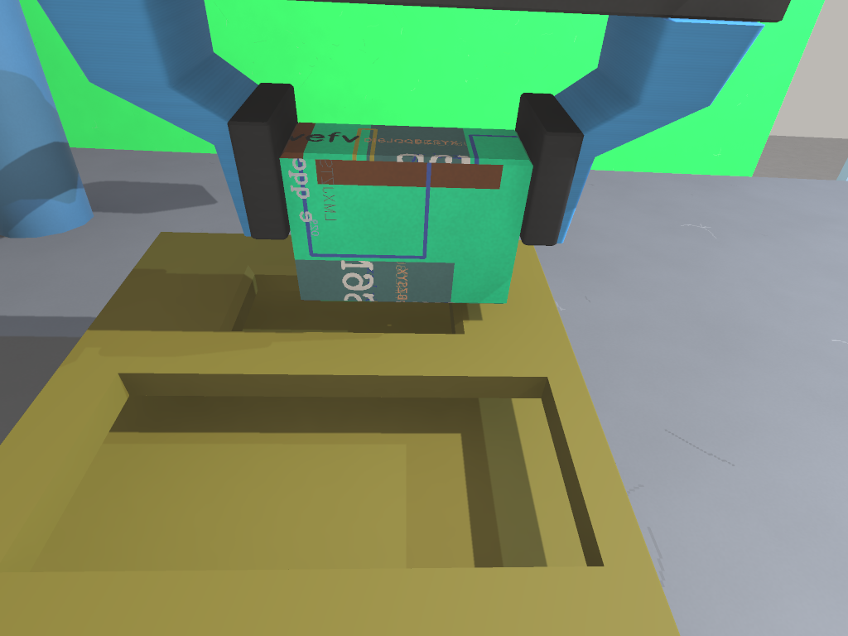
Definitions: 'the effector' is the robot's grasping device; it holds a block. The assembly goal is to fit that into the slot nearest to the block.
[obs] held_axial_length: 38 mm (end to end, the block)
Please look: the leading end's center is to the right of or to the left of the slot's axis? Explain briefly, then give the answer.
Leading end at (404, 281), slot at (348, 297)
Gap along the axis ≈ 5.4 mm
Pushed straight in, it lands at (404, 297)
Its miss has a component of 55.8 px to the right
Scale that way ≈ 3.65 px/mm
Offset = 55.8 / 3.65 = 15.3 mm
Answer: right
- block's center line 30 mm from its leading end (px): (407, 175)
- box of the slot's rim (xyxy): [229, 268, 456, 328]
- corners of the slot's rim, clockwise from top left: (253, 268), (449, 272), (456, 328), (229, 325)
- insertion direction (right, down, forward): [-0.04, 0.76, 0.64]
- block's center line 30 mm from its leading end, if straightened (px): (407, 175)
